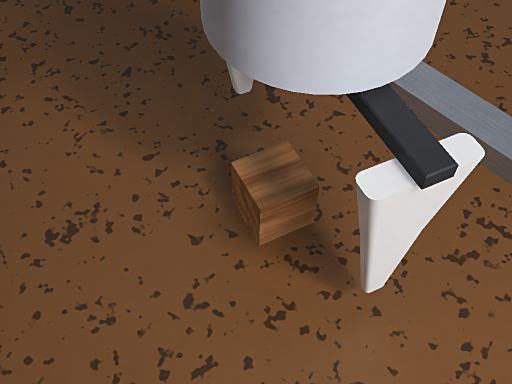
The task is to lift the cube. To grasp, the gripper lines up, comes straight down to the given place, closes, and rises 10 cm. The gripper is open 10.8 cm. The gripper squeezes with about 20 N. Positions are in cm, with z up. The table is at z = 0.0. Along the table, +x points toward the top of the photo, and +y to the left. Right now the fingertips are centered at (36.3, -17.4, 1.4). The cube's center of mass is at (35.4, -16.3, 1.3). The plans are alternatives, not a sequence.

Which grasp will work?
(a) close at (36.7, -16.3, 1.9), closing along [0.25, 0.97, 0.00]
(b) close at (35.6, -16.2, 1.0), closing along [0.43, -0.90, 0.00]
(b)
